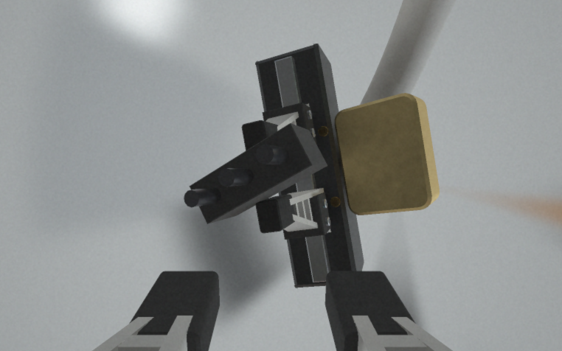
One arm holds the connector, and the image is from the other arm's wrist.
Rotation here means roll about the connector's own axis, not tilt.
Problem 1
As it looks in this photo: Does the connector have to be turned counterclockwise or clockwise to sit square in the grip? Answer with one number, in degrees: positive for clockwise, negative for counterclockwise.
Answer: +19
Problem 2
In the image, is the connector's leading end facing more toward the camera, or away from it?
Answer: toward
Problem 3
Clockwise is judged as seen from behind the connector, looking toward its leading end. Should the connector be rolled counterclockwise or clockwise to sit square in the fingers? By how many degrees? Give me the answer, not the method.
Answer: counterclockwise, 19°
